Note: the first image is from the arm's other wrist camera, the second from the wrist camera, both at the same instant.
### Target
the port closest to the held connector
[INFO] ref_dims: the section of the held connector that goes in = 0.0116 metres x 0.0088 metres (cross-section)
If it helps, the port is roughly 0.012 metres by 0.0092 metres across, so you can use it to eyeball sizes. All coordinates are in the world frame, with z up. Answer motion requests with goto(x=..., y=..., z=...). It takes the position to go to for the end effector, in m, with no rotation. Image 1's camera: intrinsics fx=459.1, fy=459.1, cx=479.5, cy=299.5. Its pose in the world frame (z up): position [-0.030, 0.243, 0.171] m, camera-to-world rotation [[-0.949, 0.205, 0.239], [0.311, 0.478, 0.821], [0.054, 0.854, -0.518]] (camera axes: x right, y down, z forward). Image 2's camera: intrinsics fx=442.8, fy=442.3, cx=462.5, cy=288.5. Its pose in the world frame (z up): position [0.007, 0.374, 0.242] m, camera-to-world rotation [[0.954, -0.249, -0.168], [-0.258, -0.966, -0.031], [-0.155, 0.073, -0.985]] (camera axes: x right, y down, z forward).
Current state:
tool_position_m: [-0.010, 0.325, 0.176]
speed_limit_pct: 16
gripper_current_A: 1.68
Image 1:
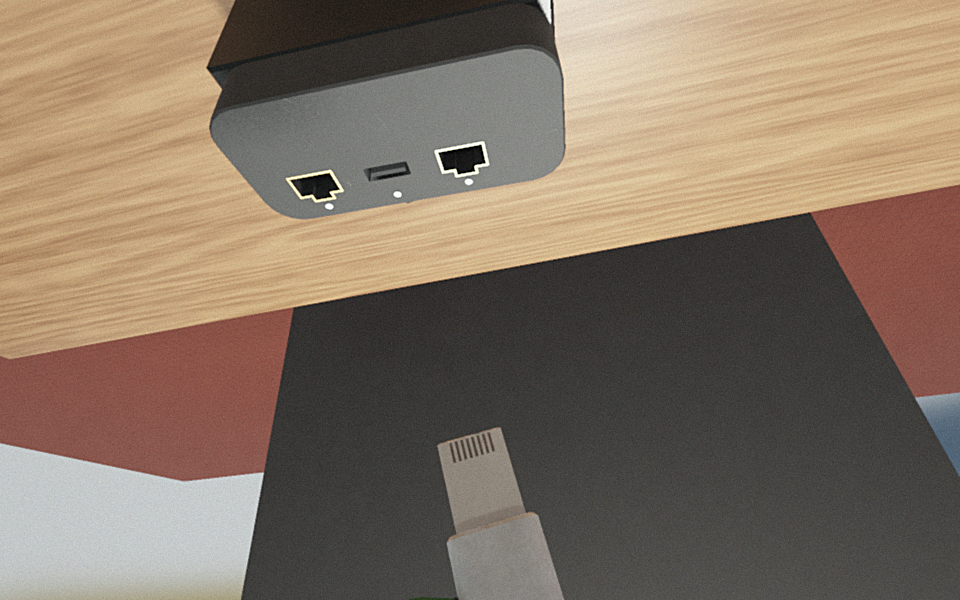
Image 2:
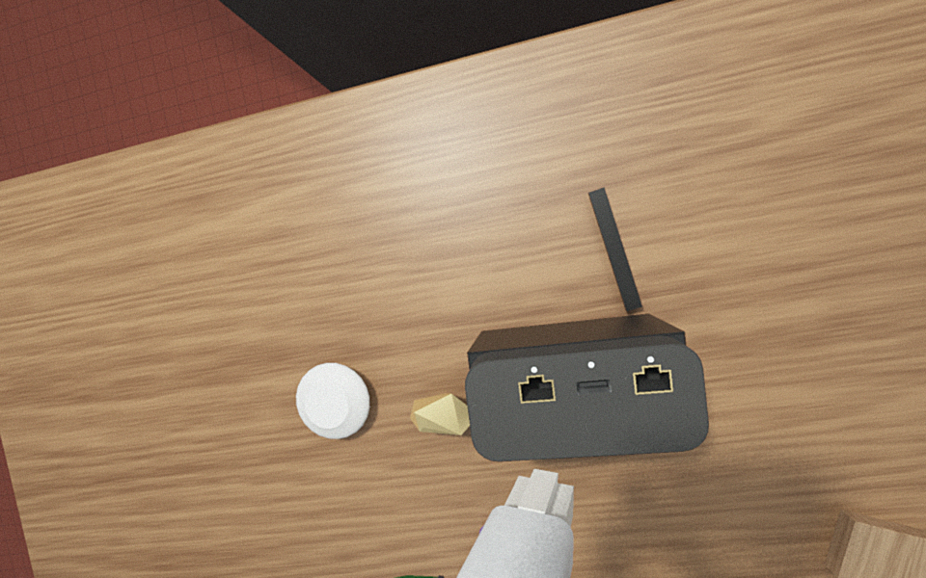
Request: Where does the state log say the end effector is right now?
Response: [-0.010, 0.325, 0.176]
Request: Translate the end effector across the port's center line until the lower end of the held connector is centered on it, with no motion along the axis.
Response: goto(x=-0.011, y=0.325, z=0.176)
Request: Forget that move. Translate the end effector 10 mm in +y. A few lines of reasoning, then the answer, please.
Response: Now at [-0.010, 0.325, 0.176]
Move by [0.000, 0.010, 0.000]
x: -0.010 + 0.000 = -0.010
y: 0.325 + 0.010 = 0.335
z: 0.176 + 0.000 = 0.176
So: goto(x=-0.010, y=0.335, z=0.176)
